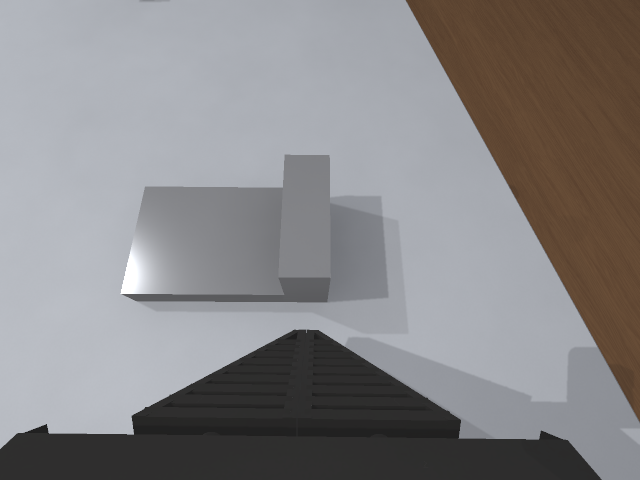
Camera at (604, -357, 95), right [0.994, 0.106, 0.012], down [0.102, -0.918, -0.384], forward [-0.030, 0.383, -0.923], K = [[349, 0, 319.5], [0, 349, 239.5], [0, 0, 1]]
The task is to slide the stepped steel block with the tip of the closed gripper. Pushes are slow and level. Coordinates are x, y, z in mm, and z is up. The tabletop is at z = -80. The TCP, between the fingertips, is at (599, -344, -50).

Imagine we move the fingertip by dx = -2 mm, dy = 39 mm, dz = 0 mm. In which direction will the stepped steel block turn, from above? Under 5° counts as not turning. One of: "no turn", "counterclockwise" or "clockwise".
counterclockwise

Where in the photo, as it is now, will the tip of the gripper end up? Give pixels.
(313, 254)

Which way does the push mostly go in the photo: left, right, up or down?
up

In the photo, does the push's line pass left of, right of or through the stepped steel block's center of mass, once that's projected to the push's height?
Right of it
